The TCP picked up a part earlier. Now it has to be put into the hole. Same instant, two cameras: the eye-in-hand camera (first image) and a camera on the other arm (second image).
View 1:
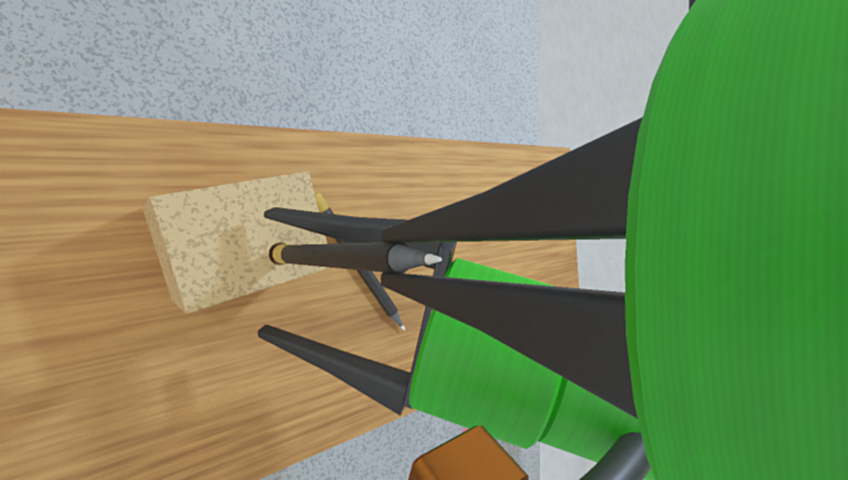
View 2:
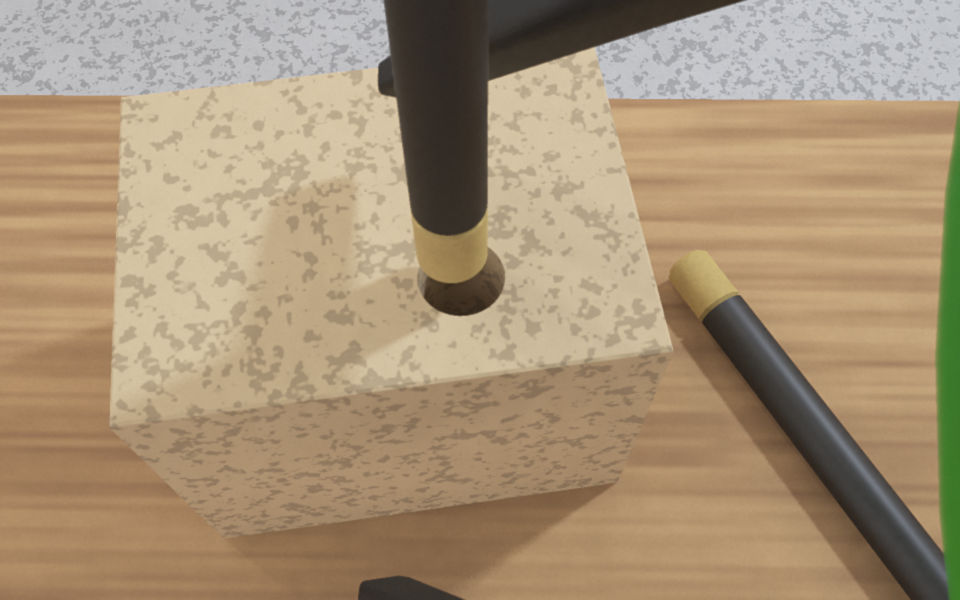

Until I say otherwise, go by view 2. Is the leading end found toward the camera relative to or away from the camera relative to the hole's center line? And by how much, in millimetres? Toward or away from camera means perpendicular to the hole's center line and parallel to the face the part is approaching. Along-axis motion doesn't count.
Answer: 0 mm
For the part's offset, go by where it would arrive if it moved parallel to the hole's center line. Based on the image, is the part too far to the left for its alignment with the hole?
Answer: Yes
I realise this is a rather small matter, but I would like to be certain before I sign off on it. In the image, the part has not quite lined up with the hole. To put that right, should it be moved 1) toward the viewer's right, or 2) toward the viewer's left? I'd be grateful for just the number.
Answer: 1
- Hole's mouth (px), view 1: [280, 253]
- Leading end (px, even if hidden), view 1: [281, 253]
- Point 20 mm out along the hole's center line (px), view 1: [292, 254]
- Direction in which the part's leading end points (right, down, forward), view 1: [-0.61, 0.01, 0.79]
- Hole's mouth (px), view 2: [461, 276]
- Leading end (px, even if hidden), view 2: [452, 255]
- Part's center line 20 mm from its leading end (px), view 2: [447, 173]
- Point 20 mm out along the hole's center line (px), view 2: [457, 202]
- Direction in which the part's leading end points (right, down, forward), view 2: [0.01, 0.45, 0.89]
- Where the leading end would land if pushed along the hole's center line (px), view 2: [453, 276]
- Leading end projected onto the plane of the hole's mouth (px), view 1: [278, 253]
